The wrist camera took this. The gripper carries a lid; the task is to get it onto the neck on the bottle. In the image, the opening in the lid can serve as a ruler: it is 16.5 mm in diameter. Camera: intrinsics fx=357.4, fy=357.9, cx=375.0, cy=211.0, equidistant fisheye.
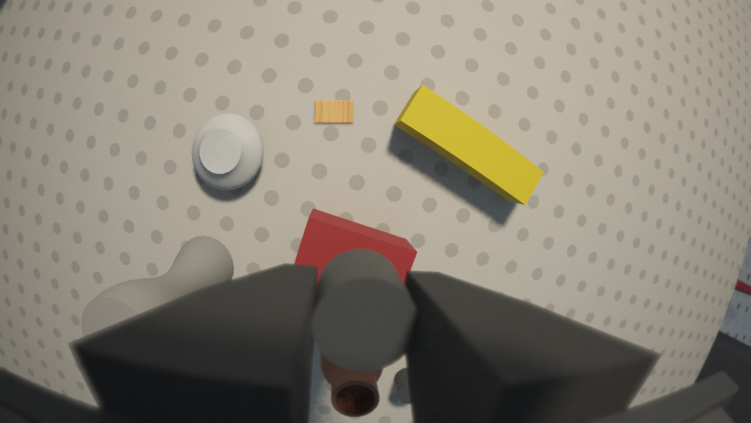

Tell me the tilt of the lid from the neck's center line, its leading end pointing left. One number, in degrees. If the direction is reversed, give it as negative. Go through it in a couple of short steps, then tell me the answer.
Leading end at (359, 288)
20 mm back along its center line: (365, 324)
If it were straight, that would be at (365, 323)
The difference has a component of 0.6 px left
At about 5.06 px/mm, that's 0.6 / 5.06 = 0.1 mm
Its tail end leans asin(0.1 / 20) = 0° that way
Answer: 0
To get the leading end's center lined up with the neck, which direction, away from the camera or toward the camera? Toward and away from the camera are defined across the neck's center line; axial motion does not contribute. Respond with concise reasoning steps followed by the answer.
Leading end at (359, 288), neck at (355, 400)
Gap along the axis ≈ 10.2 mm
Pushed straight on, it lands at (357, 275)
Its miss has a component of 123.7 px toward the camera
Scale that way ≈ 2.88 px/mm
Offset = 123.7 / 2.88 = 43.0 mm
Answer: away
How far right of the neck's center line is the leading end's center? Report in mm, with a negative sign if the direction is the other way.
4.6
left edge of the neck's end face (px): (331, 402)
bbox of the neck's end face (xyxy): [331, 381, 379, 417]
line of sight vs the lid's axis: 21°
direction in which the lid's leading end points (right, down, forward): [-0.10, -0.15, 0.98]
